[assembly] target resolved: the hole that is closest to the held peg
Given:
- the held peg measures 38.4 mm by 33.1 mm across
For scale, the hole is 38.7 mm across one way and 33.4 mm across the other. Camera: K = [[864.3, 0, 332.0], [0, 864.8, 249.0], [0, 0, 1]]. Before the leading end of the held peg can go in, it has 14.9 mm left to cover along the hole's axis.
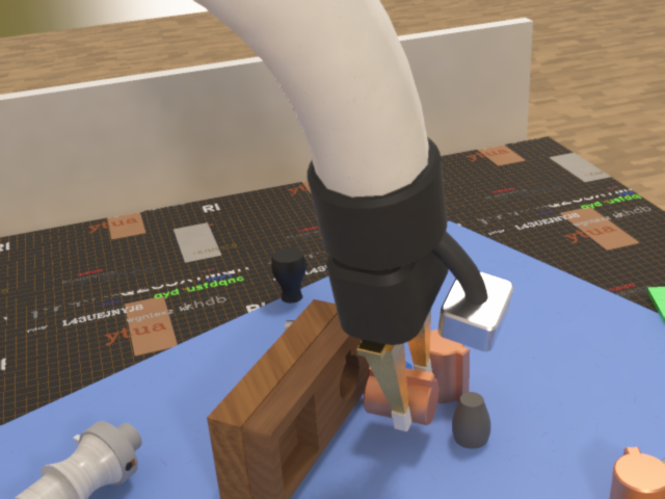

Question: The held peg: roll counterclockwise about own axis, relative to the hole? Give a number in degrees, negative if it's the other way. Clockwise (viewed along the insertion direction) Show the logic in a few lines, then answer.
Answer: Across its leading end, its midline runs from (369,369) to (371,409)
Matched to the hole, that would run from (369,369) to (371,409)
So it's rolled about 0°
=> 0
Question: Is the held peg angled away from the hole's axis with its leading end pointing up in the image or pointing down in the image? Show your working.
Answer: Leading end at (370,389)
30 mm back along its center line: (410,397)
If it were straight, that would be at (409,399)
The difference has a component of 1.9 px up in the image
At about 1.43 px/mm, that's 1.9 / 1.43 = 1.3 mm
Its back end leans asin(1.3 / 30) = 2° that way, so its leading end points down in the image
=> down
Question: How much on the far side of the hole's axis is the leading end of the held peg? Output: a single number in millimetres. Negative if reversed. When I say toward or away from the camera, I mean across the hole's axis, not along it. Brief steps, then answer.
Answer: Leading end at (370,389), hole at (349,377)
Gap along the axis ≈ 14.9 mm
Pushed straight in, it lands at (351,385)
Its miss has a component of 3.7 px farther from the camera
Scale that way ≈ 0.5 px/mm
Offset = 3.7 / 0.5 = 7.4 mm
=> 7.4
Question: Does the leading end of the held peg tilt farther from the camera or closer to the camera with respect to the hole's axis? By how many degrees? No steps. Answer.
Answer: closer, 4°
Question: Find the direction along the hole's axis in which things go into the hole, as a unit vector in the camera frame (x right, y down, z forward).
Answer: [-0.90, -0.16, 0.41]
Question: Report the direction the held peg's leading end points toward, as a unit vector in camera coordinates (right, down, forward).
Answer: [-0.93, -0.13, 0.34]
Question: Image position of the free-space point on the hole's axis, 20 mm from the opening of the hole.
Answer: (375,383)
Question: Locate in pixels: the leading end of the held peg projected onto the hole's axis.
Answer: (368,382)
